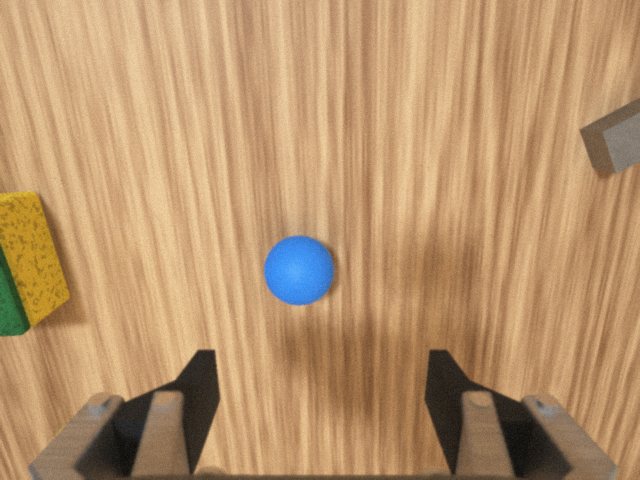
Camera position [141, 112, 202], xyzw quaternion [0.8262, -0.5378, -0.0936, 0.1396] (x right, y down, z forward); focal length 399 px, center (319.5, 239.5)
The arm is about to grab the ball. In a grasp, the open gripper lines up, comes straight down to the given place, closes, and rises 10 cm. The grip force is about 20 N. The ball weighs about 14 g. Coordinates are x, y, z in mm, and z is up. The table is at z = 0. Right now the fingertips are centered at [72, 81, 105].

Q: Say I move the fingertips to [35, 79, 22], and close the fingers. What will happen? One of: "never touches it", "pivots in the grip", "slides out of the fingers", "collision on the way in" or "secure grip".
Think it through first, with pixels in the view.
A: Open fingertips: [236, 326] and [355, 326]
Their height above the table: 22 mm
Way in: clear.
Between the pads: nothing. They close 4 mm to the side of it.
Answer: never touches it
